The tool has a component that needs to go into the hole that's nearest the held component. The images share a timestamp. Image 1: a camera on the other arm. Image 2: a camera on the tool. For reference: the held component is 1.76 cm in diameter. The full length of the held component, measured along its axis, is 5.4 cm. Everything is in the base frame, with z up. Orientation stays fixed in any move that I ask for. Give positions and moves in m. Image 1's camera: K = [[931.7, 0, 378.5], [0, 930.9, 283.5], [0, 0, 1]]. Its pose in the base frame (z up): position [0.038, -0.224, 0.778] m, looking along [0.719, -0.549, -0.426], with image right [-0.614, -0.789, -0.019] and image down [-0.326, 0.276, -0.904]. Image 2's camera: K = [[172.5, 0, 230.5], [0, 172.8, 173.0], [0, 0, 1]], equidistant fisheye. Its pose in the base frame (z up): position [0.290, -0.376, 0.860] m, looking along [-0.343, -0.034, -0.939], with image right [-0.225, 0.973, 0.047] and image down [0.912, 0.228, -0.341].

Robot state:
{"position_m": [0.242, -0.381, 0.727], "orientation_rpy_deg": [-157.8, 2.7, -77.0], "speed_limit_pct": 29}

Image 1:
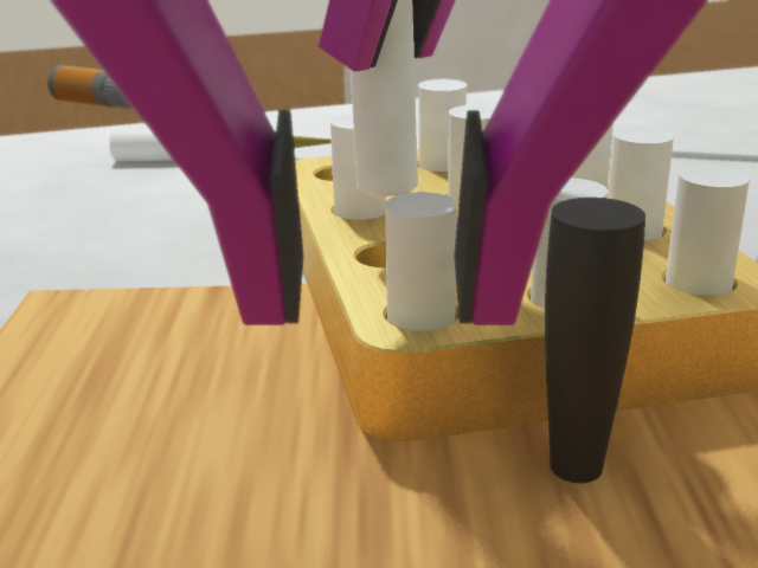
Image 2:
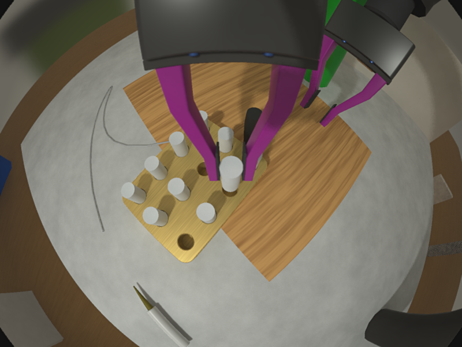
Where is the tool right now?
[0.242, -0.381, 0.727]

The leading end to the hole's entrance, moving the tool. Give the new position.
[0.242, -0.380, 0.707]

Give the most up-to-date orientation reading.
[-157.8, 2.7, -77.0]
